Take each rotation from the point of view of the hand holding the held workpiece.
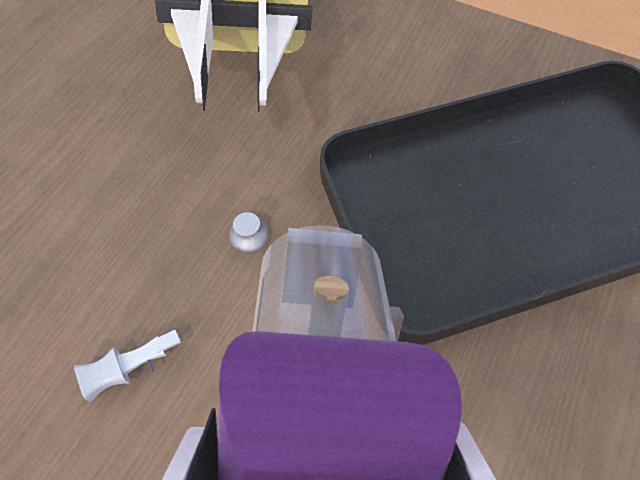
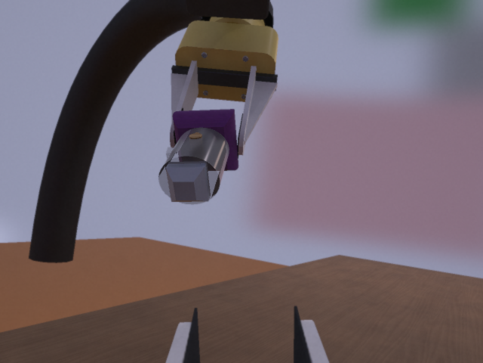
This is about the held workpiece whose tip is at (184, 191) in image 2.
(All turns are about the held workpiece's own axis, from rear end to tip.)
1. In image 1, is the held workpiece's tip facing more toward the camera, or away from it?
Away

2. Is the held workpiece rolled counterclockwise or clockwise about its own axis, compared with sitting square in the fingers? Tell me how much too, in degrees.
Clockwise, 8 degrees

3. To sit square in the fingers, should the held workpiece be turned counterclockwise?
Yes
